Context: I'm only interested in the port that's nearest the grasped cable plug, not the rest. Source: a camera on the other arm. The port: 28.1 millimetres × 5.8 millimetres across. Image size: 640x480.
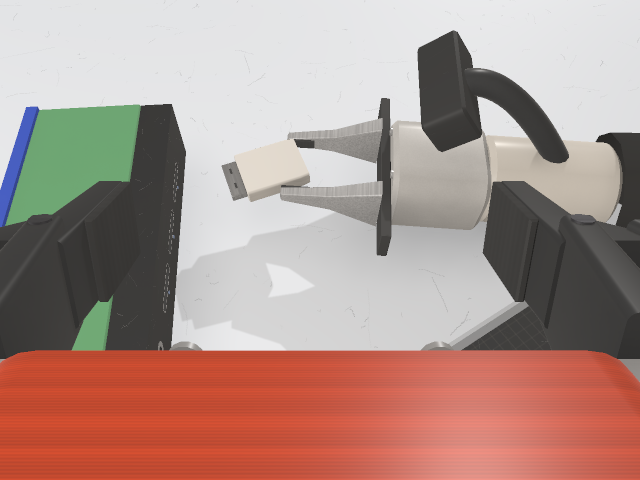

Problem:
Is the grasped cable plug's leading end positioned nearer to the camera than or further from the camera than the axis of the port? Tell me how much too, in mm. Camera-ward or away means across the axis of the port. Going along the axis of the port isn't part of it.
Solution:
Unclear from this view: probably between 6.0 mm nearer and 7.0 mm further. A closer look or another angle would help.

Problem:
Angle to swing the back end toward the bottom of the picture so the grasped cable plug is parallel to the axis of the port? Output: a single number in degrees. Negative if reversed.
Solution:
14

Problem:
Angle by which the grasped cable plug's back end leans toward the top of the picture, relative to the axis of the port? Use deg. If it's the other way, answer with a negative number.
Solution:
14

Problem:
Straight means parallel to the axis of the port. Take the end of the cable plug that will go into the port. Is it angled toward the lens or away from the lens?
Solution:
Toward the lens

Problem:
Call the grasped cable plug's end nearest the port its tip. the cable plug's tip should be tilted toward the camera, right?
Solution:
no
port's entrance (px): (175,181)
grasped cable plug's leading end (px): (227,182)
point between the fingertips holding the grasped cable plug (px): (284,165)
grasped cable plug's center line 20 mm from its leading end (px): (257,173)
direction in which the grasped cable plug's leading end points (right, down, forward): [-0.94, 0.31, -0.14]
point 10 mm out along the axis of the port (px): (191,180)
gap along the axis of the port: 32.4 mm
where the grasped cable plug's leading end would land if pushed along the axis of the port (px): (174,186)
